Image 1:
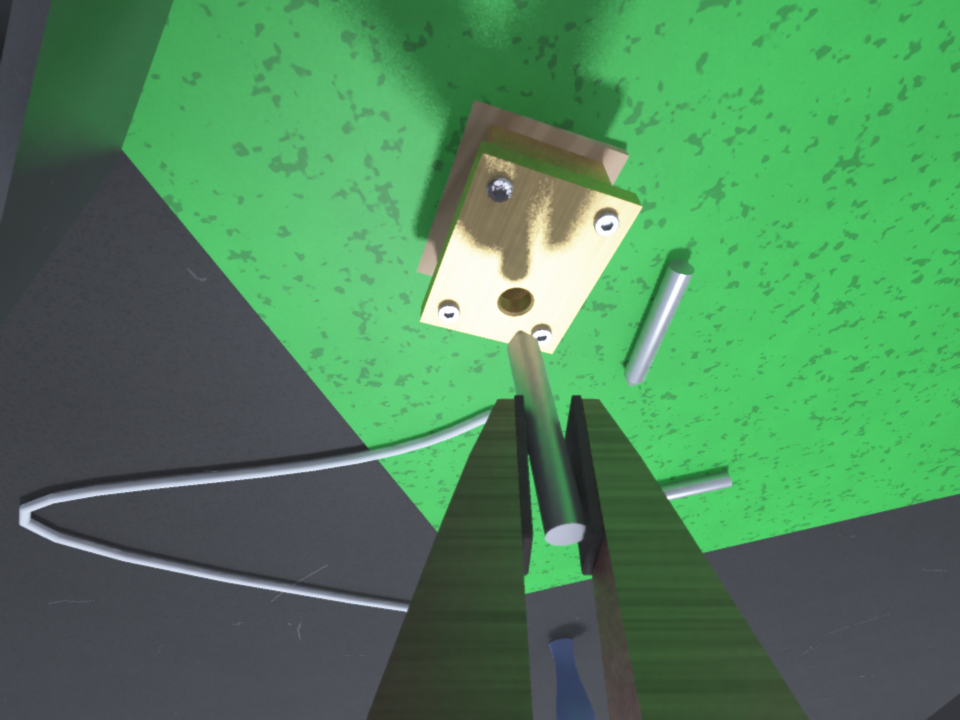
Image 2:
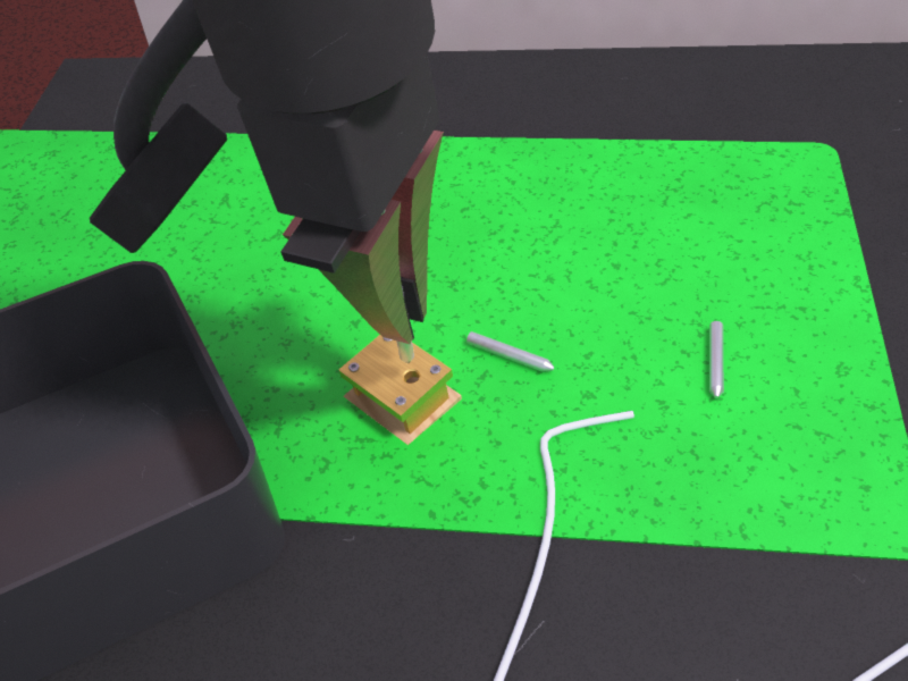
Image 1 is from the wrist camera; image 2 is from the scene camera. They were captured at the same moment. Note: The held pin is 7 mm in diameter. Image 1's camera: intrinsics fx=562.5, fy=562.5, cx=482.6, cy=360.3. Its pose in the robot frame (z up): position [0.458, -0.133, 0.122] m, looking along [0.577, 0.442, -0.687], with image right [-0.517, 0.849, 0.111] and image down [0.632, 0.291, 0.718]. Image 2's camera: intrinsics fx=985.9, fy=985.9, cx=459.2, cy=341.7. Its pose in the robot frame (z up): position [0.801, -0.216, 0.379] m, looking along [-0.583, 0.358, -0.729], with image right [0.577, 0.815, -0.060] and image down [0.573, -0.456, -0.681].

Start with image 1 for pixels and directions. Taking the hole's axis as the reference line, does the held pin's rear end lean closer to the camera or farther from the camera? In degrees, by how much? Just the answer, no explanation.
0.6° farther

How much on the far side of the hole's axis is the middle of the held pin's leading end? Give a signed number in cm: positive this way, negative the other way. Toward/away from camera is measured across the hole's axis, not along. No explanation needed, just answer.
0.0

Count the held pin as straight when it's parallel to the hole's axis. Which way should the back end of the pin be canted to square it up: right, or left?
It should be canted left.

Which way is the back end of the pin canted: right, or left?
It's canted right.
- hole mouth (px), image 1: (515,302)
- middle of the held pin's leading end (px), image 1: (519,333)
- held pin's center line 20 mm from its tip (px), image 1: (535,401)
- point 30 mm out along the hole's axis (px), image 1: (527,398)
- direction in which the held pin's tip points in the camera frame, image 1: [-0.11, -0.70, 0.71]
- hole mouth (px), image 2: (411,376)
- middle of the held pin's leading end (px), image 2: (408,362)
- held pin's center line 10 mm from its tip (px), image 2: (405,347)
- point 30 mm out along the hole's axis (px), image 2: (401,336)
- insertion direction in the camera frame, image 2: [0.11, 0.64, 0.76]
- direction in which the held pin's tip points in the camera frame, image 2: [0.09, 0.69, 0.72]
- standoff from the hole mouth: 1.1 cm
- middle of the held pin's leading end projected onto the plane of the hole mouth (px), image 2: (411,376)
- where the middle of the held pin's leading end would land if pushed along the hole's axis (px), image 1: (516,302)
